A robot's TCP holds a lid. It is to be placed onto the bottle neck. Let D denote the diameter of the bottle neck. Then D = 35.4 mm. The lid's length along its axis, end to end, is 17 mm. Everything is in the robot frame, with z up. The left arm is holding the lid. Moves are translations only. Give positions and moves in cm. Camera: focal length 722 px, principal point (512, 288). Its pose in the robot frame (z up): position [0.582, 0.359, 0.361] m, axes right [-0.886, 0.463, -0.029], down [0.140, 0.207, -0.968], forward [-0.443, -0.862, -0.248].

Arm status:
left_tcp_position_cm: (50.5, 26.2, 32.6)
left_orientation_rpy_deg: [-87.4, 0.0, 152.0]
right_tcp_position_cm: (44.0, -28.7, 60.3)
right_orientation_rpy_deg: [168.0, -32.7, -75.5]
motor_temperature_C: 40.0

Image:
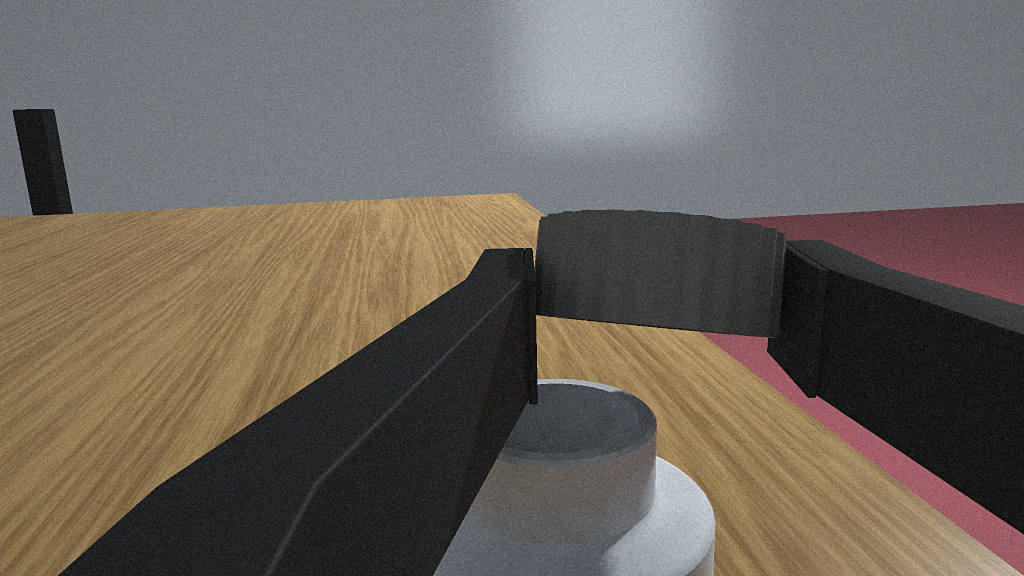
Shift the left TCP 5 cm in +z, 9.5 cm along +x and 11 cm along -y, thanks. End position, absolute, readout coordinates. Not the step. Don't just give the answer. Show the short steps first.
Now at (50.5, 26.2, 32.6)
Move by (9.5, -11.0, 5.0)
x: 50.5 + 9.5 = 60.0
y: 26.2 - 11.0 = 15.2
z: 32.6 + 5.0 = 37.6
Final answer: (60.0, 15.2, 37.6)
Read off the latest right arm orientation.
[168.0, -32.7, -75.5]
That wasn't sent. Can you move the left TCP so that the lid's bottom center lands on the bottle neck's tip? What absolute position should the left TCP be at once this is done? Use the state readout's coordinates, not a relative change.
(52.0, 25.5, 31.0)
